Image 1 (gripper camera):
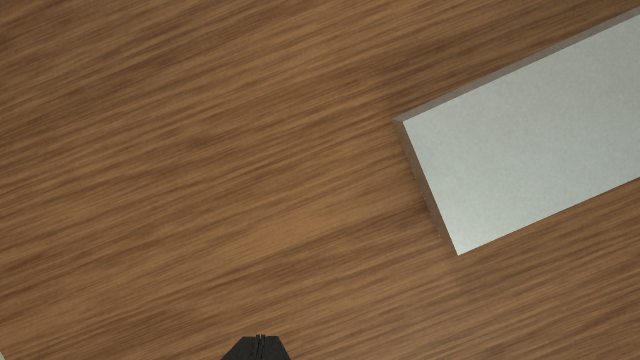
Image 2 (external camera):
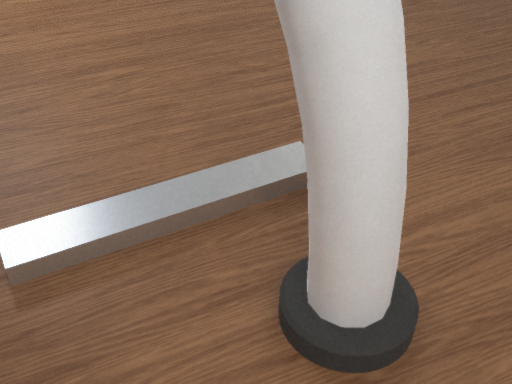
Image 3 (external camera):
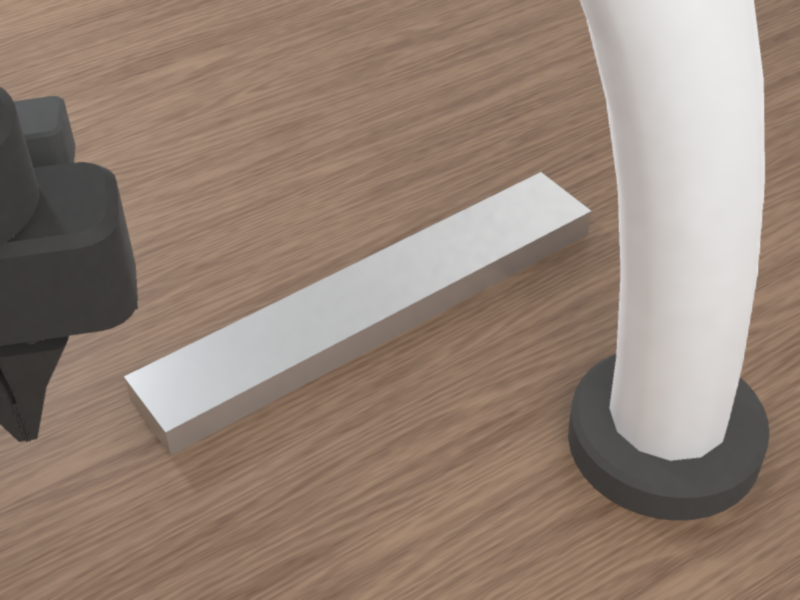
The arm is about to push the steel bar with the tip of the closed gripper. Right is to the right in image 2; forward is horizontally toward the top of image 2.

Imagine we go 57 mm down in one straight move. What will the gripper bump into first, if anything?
The table
